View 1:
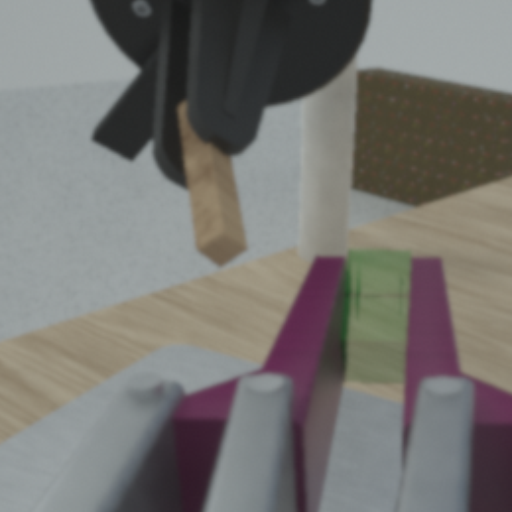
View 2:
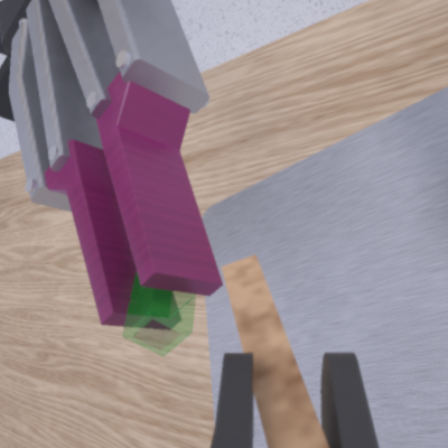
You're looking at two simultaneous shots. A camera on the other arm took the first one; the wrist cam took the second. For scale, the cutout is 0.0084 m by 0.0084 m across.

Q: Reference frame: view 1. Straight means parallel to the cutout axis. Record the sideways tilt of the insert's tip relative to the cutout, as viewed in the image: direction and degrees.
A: Right, 15°
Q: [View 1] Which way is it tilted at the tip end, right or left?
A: right
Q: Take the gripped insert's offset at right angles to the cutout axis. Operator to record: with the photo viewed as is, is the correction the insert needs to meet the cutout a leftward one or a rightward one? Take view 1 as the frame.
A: Rightward
